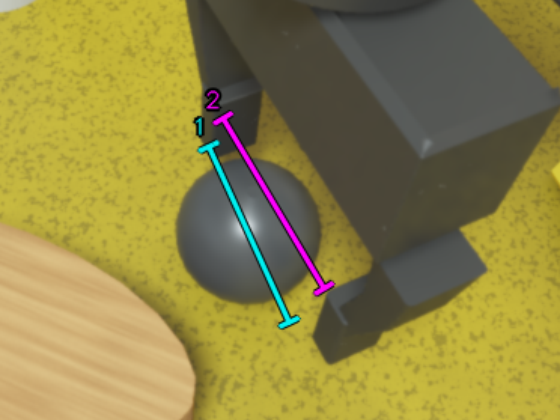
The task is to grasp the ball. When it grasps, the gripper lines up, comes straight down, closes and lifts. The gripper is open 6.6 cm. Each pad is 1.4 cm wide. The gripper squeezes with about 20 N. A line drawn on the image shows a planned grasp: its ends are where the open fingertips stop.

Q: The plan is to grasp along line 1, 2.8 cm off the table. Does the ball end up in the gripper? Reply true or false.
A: true
